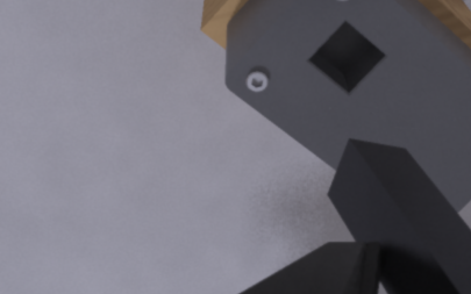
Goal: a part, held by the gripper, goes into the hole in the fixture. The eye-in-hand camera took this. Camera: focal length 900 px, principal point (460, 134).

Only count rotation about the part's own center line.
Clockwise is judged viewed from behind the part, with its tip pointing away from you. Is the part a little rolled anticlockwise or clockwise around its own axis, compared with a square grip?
Clockwise
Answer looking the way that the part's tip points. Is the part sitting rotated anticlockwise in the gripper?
No
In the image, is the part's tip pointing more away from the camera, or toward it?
Away
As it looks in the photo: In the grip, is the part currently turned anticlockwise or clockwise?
Clockwise
